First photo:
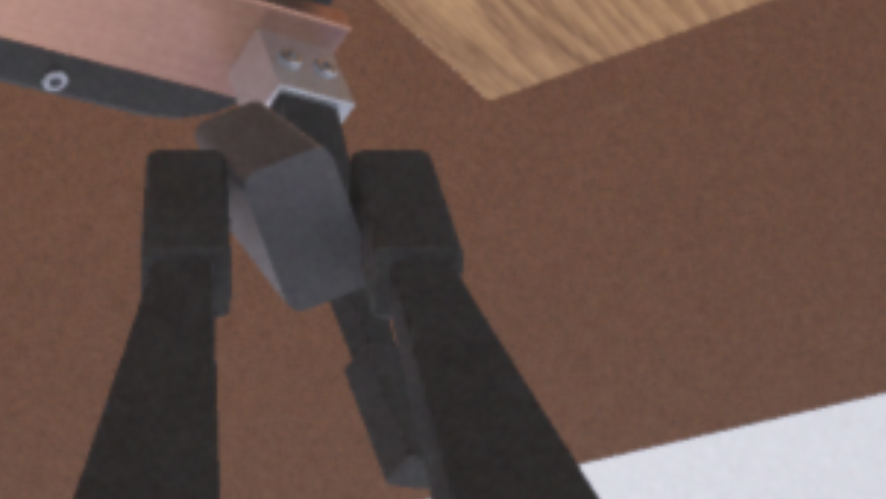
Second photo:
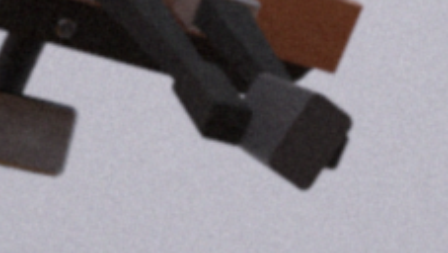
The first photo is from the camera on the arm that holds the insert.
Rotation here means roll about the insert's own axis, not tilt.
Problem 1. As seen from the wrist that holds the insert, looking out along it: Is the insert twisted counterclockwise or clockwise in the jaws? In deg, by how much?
20.4° counterclockwise

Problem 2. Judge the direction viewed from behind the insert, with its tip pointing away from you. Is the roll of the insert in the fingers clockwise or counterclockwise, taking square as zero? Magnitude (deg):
20.4° counterclockwise

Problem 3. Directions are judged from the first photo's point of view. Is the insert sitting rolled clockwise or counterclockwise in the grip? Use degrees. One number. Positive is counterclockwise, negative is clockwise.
20.4
